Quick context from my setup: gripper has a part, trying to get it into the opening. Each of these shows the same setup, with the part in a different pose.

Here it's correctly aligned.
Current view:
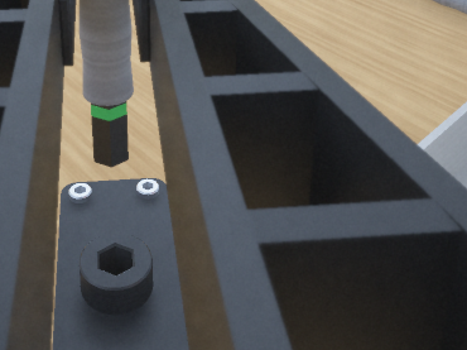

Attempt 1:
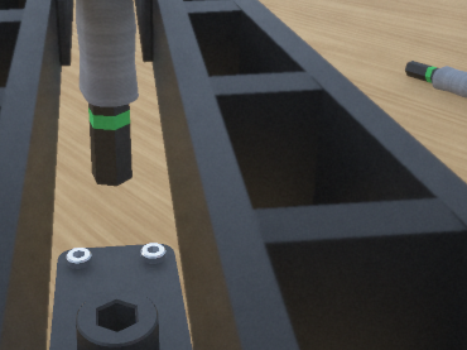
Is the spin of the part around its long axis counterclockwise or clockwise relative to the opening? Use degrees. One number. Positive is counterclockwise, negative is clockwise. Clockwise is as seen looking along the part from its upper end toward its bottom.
13
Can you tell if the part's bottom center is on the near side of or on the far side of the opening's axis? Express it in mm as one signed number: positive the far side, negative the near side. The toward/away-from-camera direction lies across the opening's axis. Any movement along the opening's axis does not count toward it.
2.7
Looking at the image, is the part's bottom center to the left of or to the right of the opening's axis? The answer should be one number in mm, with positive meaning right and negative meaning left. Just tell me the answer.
0.3
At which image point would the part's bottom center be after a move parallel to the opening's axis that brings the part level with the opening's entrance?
[117, 306]
